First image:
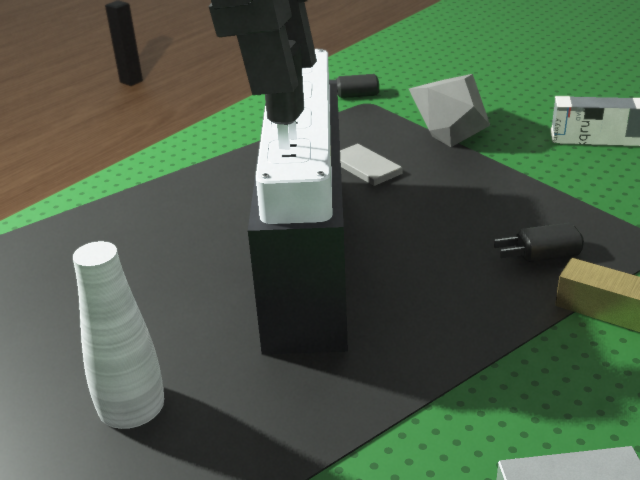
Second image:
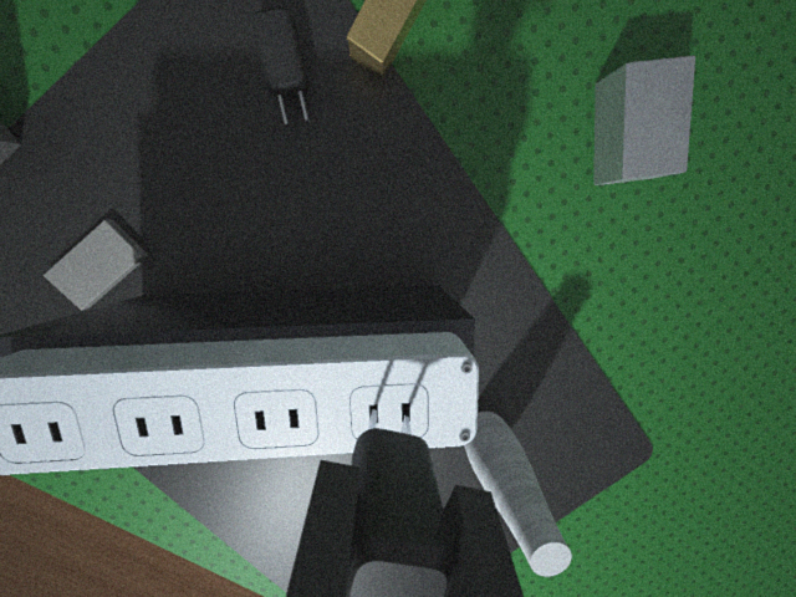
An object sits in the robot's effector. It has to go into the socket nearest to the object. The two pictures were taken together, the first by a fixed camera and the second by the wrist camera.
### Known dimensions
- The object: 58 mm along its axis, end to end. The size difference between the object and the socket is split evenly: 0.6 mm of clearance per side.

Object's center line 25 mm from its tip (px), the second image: [391, 468]
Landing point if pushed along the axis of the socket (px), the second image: [388, 414]
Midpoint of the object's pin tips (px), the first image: [288, 144]
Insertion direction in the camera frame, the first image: [0.05, 0.83, 0.55]
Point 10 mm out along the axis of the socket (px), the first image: [288, 134]
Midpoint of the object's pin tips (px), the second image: [388, 419]
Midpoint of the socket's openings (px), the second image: [389, 413]

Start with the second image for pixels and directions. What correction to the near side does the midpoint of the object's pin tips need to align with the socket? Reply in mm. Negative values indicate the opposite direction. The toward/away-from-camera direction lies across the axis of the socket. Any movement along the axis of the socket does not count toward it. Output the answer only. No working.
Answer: 0
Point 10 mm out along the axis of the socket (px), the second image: [390, 429]
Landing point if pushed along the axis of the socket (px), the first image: [288, 150]
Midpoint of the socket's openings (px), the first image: [289, 150]
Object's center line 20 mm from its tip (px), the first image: [285, 112]

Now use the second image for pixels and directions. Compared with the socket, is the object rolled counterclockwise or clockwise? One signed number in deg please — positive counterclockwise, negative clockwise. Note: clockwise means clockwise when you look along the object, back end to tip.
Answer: -17

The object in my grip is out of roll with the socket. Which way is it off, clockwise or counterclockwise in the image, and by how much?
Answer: Clockwise, by 17°.

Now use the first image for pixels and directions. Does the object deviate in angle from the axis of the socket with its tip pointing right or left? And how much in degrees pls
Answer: 0°
